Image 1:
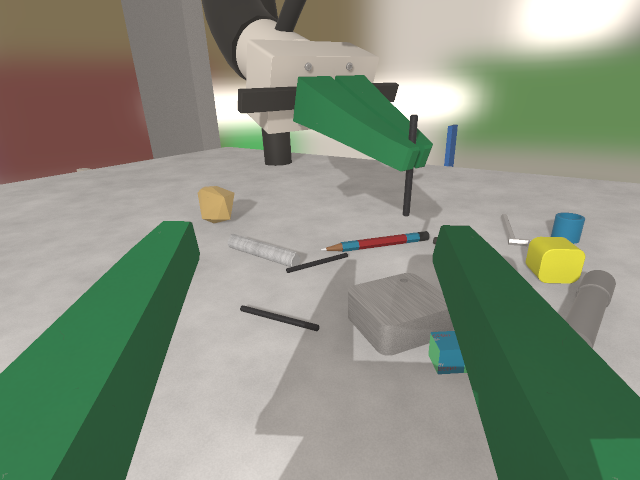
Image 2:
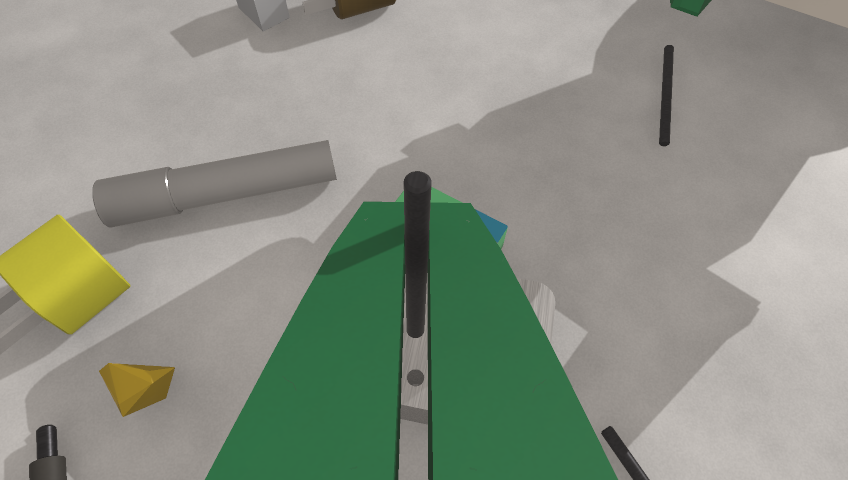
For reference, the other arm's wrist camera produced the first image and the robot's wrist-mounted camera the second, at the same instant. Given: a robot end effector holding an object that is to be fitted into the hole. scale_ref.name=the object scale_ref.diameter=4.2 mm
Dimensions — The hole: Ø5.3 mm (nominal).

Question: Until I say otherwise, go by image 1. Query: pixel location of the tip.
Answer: [405, 215]

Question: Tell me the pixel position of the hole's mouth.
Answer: [404, 280]

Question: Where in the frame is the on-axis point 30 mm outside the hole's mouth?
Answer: [406, 237]

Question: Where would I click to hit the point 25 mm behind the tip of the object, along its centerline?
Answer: [409, 175]

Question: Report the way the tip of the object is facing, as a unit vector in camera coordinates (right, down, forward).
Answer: [0.02, 0.90, 0.43]

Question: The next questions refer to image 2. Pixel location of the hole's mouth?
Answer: [415, 377]

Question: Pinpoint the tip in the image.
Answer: [415, 330]

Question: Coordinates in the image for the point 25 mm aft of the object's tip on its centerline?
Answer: [416, 281]

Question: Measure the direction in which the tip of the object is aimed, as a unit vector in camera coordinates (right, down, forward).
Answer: [-0.02, 0.52, 0.85]

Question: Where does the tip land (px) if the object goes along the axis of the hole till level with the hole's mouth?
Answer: [416, 382]

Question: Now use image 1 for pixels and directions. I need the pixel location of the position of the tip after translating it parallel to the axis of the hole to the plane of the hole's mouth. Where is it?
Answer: [402, 279]

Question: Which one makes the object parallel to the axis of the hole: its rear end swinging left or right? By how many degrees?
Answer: 1.2 deg left

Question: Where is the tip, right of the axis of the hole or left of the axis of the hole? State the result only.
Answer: Left

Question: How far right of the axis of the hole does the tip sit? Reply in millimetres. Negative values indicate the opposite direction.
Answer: -1

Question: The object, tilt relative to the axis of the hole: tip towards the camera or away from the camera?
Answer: Away

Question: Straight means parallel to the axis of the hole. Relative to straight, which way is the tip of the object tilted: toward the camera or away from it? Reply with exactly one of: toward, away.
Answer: away

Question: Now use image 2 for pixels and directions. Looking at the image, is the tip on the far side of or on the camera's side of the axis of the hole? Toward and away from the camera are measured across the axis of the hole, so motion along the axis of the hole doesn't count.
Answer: Camera's side

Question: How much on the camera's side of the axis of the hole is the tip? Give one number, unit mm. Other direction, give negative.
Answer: 1

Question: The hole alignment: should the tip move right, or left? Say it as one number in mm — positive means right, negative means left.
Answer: 0
